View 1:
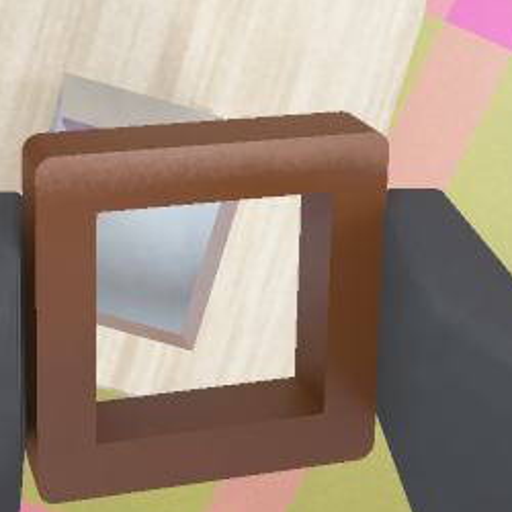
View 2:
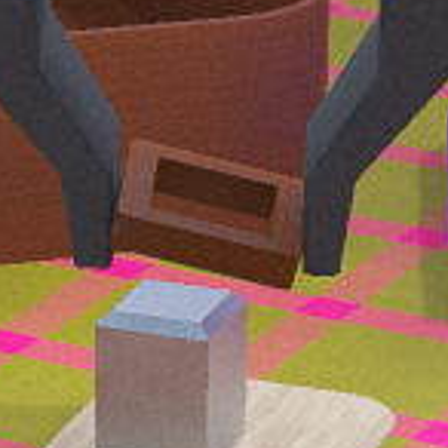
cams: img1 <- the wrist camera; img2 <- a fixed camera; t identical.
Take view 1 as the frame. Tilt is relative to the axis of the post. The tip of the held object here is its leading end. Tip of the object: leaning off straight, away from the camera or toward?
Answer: Toward

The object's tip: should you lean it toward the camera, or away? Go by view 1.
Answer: away

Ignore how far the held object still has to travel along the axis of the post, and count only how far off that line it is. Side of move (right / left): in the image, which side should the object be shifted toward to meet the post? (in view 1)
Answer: Left

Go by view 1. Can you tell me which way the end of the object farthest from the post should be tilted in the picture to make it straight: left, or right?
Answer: Left

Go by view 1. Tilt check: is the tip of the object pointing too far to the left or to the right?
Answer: left

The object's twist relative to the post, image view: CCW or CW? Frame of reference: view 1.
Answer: CCW

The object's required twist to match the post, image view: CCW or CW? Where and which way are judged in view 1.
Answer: CW

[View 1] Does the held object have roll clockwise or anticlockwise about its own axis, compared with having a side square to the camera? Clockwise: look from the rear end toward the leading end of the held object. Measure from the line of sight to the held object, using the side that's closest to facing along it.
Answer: Clockwise

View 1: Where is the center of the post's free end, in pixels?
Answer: [127, 242]

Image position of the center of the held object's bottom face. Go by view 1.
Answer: [190, 284]

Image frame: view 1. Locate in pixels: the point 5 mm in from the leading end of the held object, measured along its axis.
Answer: [211, 312]

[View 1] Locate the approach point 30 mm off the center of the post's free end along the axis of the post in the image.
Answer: [140, 392]

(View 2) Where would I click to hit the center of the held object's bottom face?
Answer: [205, 230]

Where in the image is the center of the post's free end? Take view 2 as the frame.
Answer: [172, 300]

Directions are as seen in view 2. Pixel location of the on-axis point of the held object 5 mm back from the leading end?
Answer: [213, 201]

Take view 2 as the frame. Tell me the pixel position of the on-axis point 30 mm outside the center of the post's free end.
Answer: [173, 112]

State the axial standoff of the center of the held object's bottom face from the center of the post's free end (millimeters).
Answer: 11.3

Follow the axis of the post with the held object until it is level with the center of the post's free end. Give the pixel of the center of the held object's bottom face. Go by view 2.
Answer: [204, 300]

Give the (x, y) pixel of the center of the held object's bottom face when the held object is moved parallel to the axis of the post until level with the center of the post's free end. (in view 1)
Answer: [180, 239]
